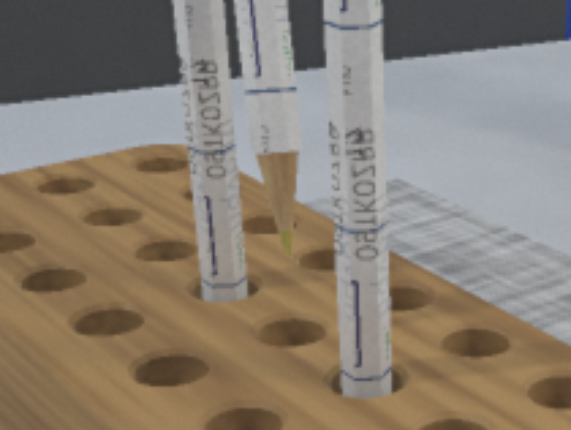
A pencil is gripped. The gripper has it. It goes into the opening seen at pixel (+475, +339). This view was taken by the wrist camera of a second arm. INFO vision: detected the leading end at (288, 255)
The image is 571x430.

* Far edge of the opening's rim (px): (473, 324)
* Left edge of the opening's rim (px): (441, 340)
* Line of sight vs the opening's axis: 63 deg
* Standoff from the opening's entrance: 16 mm
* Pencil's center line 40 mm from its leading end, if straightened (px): (272, 23)
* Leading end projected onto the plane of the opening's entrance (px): (294, 340)
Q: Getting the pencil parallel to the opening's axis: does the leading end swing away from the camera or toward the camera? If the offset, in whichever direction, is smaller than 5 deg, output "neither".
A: Away
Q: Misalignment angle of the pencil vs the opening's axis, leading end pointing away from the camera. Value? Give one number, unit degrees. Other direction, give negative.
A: -16
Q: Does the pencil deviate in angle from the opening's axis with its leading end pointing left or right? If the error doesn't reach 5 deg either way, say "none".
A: none
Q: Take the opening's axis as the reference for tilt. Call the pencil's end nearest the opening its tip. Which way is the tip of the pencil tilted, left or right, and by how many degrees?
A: Right, 4 degrees
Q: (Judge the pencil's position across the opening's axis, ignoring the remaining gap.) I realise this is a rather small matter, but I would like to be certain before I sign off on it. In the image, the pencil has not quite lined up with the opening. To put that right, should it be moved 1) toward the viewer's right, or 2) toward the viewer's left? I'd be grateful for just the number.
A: 1
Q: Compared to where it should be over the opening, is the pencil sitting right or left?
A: left
